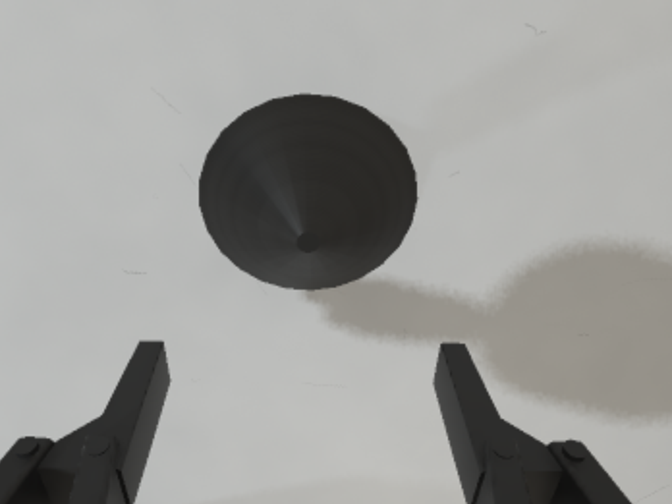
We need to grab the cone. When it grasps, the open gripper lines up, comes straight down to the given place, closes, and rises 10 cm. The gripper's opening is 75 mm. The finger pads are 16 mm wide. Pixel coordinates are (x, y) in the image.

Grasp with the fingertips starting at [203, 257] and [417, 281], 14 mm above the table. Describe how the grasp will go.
It slips out of the fingers as they lift.
